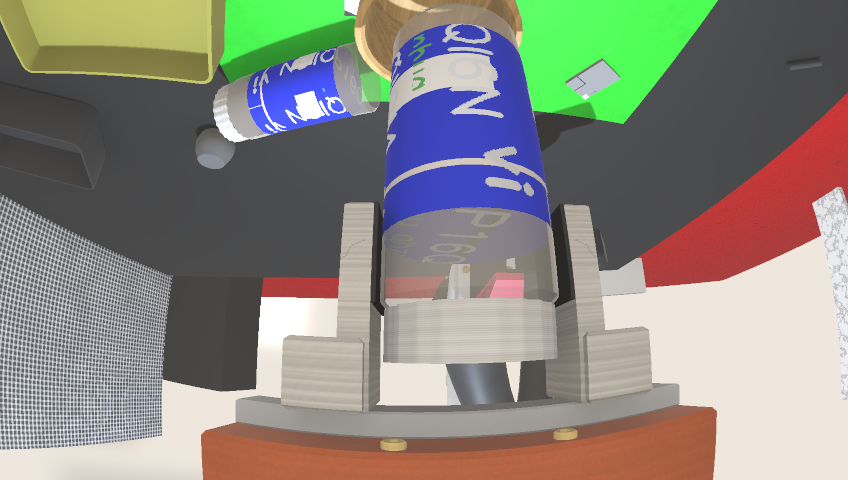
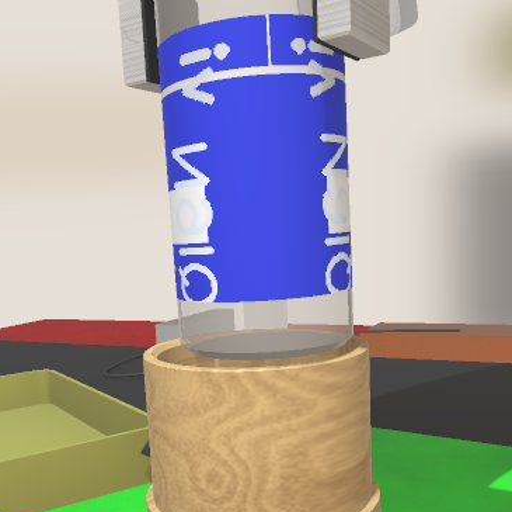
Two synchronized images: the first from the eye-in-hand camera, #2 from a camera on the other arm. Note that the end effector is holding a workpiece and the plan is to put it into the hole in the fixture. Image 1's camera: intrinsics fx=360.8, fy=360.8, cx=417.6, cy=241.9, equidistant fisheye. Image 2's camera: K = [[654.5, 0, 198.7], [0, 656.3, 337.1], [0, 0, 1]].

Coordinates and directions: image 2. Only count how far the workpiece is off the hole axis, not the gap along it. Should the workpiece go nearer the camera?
No
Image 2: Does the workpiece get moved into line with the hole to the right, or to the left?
left
